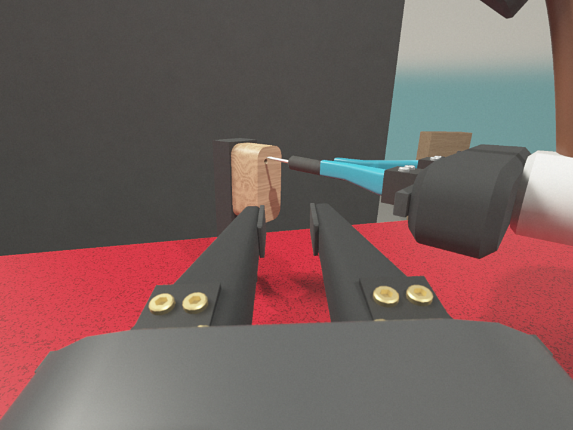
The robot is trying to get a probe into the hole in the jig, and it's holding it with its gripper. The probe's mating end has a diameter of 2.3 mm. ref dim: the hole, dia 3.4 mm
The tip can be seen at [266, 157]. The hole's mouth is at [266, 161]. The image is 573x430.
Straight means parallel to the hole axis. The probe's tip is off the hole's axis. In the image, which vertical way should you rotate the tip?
Down

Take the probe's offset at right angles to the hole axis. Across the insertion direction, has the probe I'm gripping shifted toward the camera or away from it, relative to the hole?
It has shifted toward the camera.

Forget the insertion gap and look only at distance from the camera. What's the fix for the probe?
Move it away from the camera.

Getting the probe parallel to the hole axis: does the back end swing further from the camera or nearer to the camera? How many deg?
nearer, 7 degrees

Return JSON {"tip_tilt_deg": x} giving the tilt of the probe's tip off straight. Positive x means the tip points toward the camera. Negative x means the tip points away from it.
{"tip_tilt_deg": 7}

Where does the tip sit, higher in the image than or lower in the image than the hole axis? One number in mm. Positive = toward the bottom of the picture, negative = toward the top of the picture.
-3
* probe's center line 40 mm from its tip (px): [311, 166]
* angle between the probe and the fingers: 9 degrees
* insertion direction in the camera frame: [-0.79, -0.22, 0.58]
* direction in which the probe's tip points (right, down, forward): [-0.85, -0.25, 0.47]
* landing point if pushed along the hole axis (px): [264, 157]
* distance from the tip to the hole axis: 4 mm
